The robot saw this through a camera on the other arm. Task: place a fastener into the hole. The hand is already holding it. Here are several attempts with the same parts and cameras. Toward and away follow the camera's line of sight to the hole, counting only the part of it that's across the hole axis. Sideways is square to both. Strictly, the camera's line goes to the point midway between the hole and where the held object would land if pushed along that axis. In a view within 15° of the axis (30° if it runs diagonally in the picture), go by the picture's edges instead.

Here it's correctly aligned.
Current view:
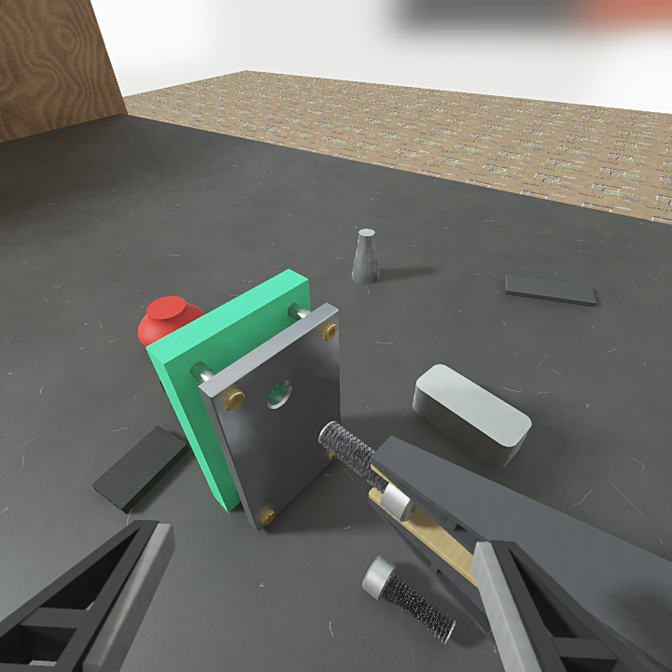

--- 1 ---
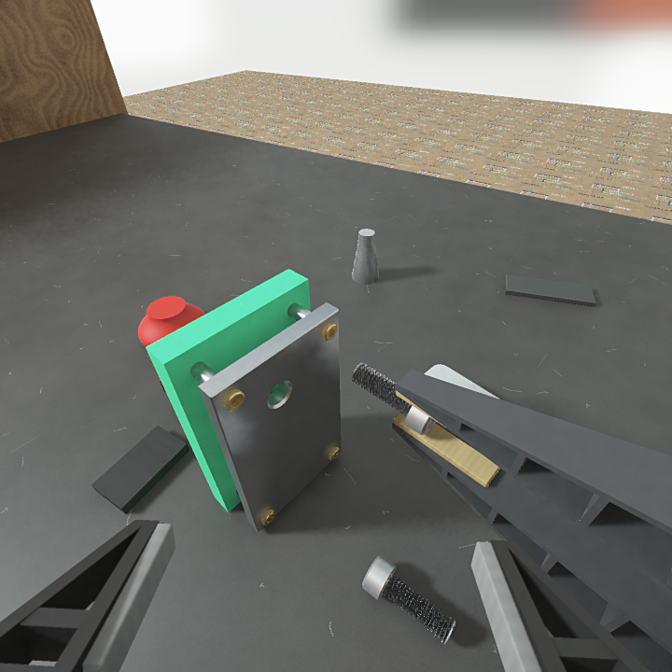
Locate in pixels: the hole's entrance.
(280,394)
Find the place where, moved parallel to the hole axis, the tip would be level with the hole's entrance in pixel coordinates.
(342,361)

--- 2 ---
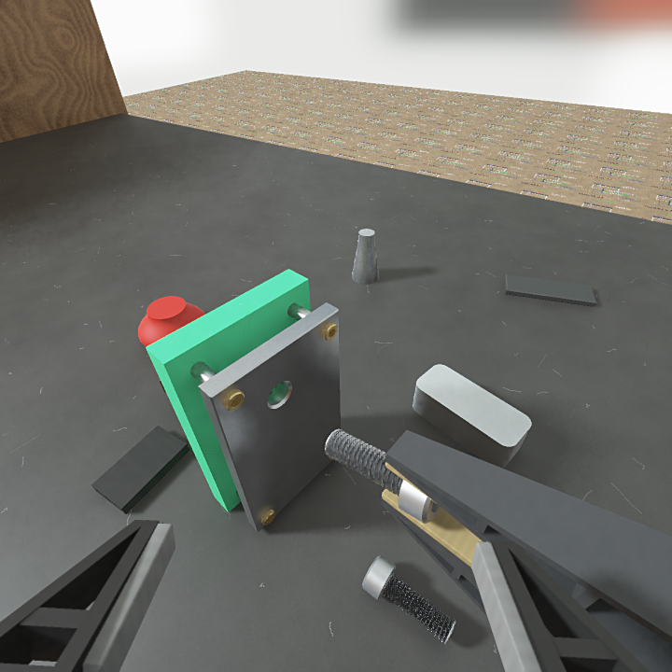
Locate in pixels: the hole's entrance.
(280,394)
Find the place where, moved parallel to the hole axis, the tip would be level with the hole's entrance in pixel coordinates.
(271,392)

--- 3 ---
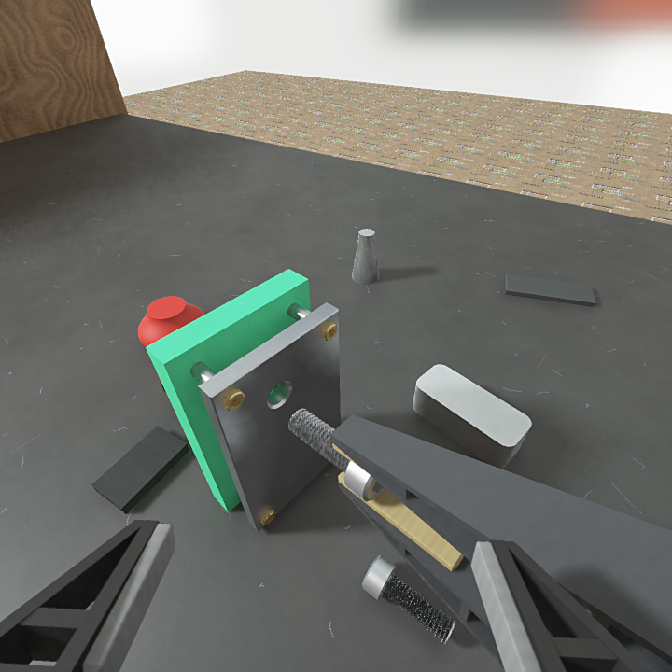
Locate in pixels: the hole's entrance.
(280,394)
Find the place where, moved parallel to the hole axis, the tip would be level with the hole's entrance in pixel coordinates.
(271,398)

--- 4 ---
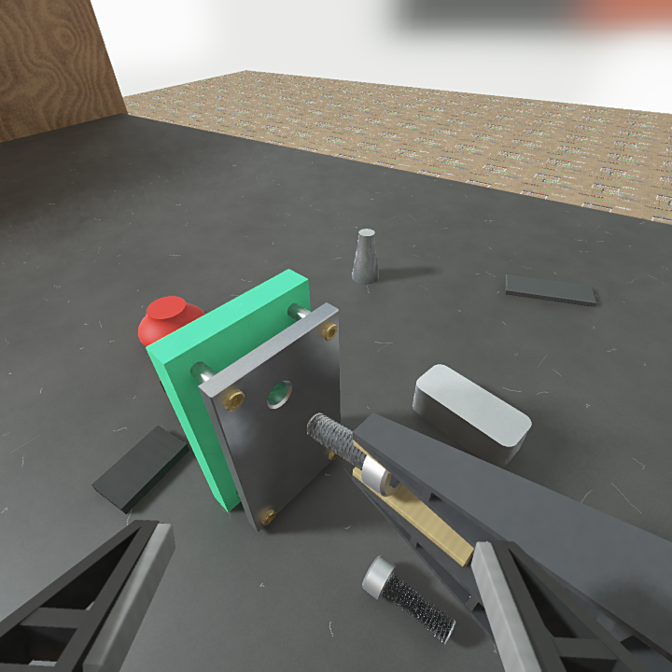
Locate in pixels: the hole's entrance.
(280,394)
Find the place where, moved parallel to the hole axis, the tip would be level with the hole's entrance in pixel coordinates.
(284,400)

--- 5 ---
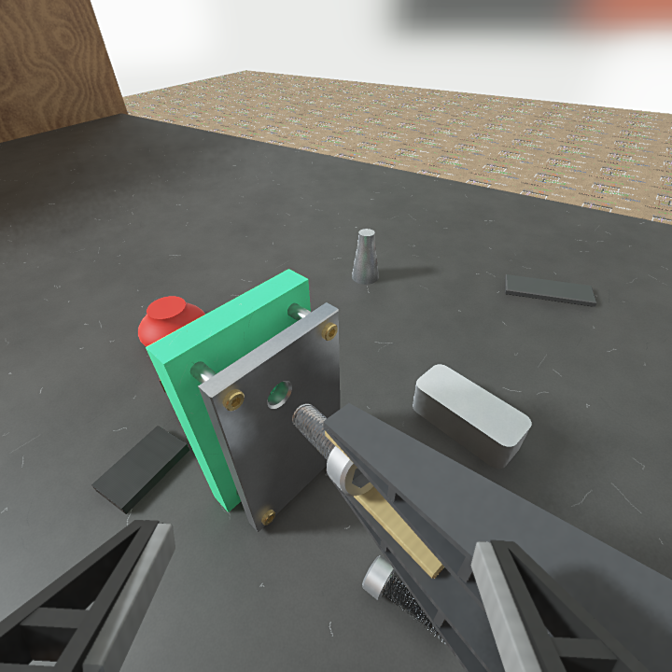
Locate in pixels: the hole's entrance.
(280,394)
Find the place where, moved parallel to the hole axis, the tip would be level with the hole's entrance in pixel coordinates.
(276,394)

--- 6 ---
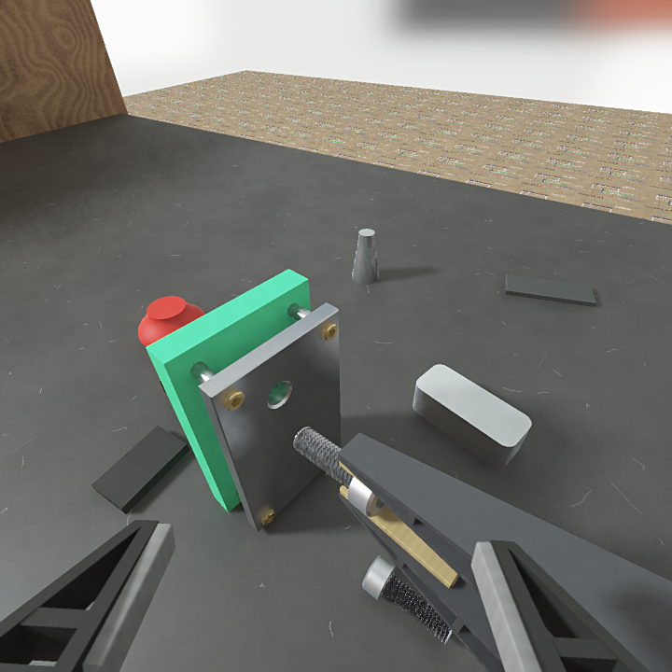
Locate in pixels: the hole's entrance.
(280,394)
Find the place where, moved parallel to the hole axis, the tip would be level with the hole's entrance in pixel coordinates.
(272,413)

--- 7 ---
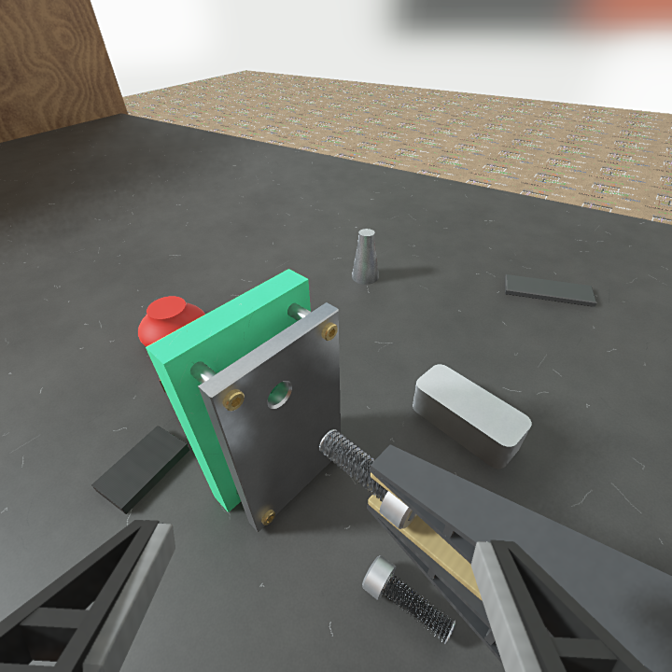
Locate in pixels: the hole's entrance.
(280,394)
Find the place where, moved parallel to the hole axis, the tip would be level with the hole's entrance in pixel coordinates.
(281,403)
